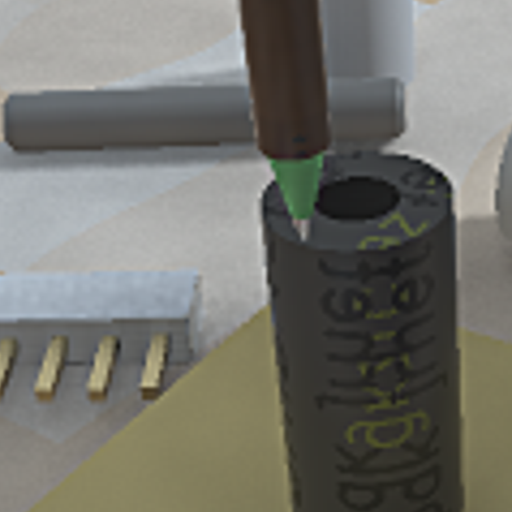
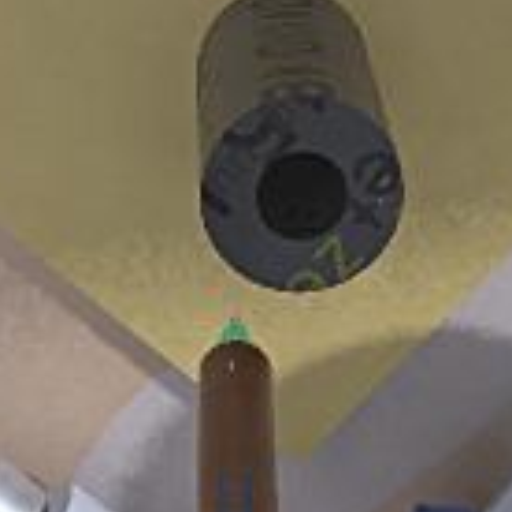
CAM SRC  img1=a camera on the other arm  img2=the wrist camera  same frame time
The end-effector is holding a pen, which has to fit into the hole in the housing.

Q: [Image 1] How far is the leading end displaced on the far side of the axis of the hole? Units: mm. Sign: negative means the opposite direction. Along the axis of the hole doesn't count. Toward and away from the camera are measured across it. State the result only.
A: -13.6
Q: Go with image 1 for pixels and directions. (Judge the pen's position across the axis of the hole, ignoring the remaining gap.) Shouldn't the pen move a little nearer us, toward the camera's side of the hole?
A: No
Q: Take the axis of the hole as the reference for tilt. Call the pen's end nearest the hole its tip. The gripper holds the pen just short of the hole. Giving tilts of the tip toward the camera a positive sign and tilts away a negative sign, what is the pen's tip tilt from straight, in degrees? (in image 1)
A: -5°
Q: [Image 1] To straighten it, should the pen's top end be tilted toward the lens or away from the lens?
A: Away from the lens, 5 degrees.
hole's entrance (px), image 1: (356, 198)
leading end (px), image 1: (304, 236)
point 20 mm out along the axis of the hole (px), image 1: (345, 43)
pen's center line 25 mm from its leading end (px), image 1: (283, 37)
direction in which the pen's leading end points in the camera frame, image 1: [0.08, 0.76, 0.64]
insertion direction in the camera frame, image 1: [0.07, 0.81, 0.58]
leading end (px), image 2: (235, 317)
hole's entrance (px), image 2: (301, 196)
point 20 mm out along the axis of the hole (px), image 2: (312, 263)
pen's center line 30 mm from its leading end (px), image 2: (236, 458)
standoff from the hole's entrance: 3.7 mm
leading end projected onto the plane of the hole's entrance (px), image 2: (234, 304)
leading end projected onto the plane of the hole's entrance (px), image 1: (307, 264)
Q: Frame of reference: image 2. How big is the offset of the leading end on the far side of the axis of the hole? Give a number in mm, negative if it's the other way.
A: +11.9
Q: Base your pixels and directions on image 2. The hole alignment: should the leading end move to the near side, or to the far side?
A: near side
